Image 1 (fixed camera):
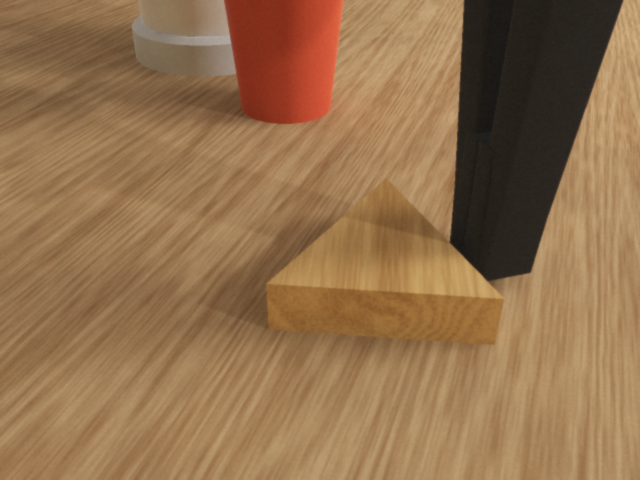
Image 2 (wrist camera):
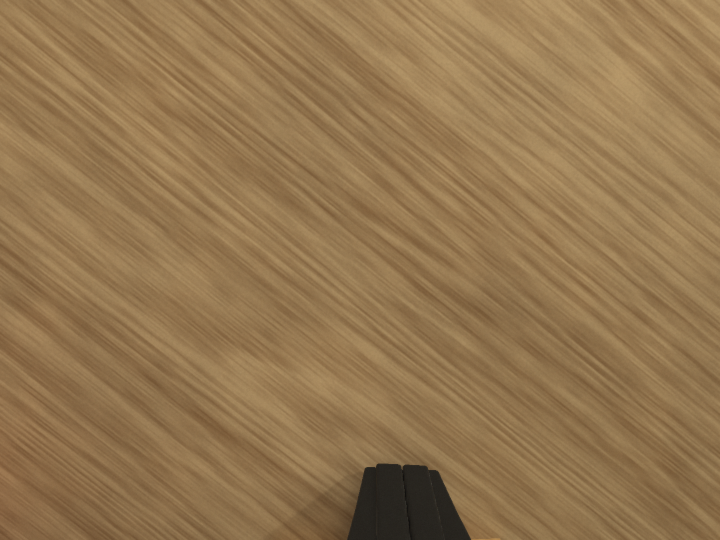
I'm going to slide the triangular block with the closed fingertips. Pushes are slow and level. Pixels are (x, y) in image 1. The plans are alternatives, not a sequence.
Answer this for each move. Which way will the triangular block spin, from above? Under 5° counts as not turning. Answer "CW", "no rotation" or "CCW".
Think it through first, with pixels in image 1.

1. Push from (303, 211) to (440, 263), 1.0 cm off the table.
Center of mass: (383, 268)
Looking along the push, its line passes 1.1 cm left of the center of mass.
Pushing on the left turns it clockwise.
Answer: CW

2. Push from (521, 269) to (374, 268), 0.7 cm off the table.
Center of mass: (383, 268)
Looking along the push, its line passes 0.1 cm right of the center of mass.
That leaves almost no lever to turn it.
Answer: no rotation

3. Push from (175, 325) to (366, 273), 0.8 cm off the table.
Center of mass: (383, 268)
The line of the push goes through the center of mass.
The fingertip meets that side 39° from head-on, so it slides along it, and the force ends up right of the center of mass.
That turns it counterclockwise.
Answer: CCW

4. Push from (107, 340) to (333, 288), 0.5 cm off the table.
Center of mass: (383, 268)
The line of the push goes through the center of mass.
The fingertip meets that side 52° from head-on, so it slides along it, and the force ends up right of the center of mass.
That turns it counterclockwise.
Answer: CCW

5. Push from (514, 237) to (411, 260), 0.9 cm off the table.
Center of mass: (383, 268)
The line of the push goes through the center of mass.
That leaves almost no lever to turn it.
Answer: no rotation

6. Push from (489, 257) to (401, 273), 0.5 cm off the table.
Center of mass: (383, 268)
The line of the push goes through the center of mass.
That leaves almost no lever to turn it.
Answer: no rotation
